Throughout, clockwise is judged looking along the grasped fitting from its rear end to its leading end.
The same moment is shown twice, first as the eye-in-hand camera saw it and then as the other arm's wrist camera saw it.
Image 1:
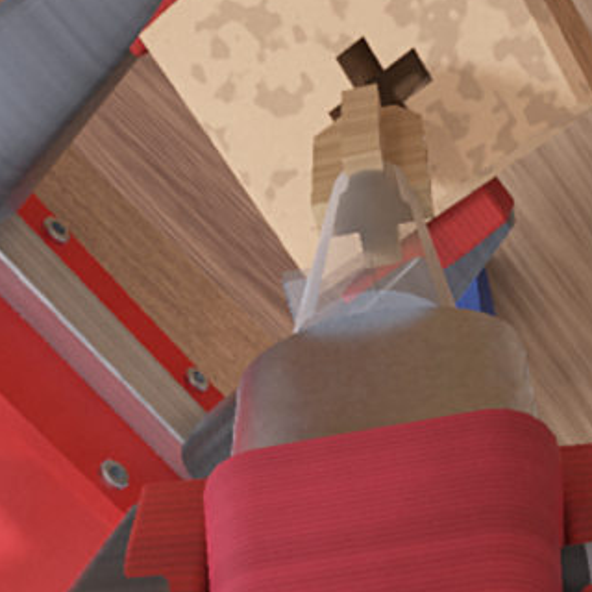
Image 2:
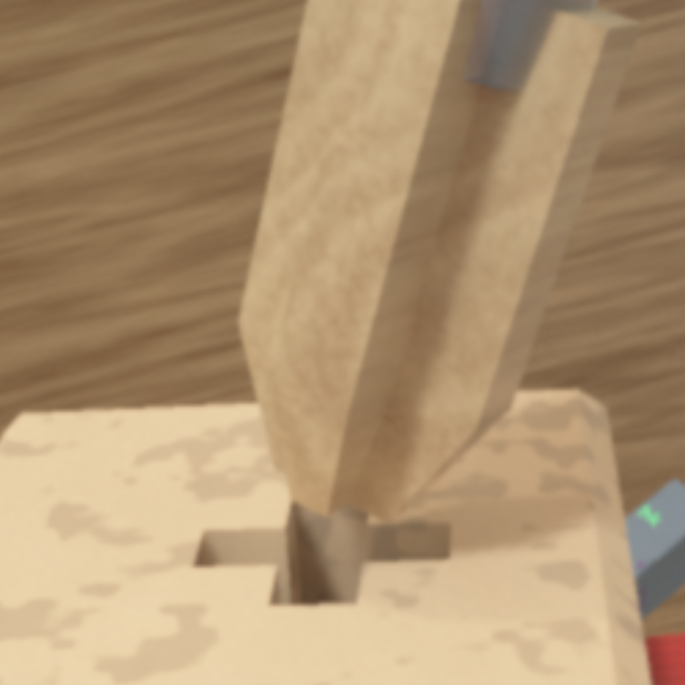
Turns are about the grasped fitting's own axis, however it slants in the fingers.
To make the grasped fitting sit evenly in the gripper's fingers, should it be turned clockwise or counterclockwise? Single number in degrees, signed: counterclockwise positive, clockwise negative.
-6
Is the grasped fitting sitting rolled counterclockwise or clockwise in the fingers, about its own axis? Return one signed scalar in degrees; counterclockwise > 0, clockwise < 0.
6
